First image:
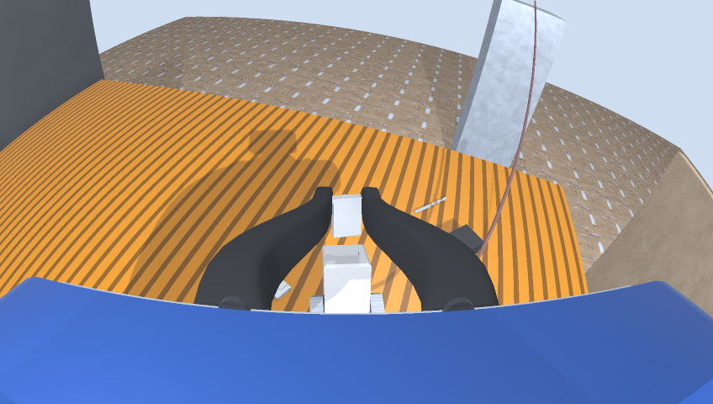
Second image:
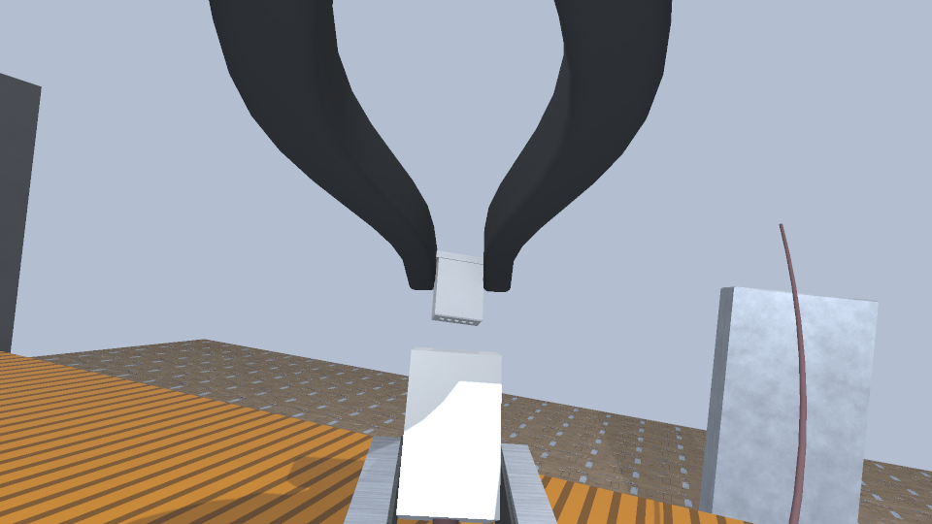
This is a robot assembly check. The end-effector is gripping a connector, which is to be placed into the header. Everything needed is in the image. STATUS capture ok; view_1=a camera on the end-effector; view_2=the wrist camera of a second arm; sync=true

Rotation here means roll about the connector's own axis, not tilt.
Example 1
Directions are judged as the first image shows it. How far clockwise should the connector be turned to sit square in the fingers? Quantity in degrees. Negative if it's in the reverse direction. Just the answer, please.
16
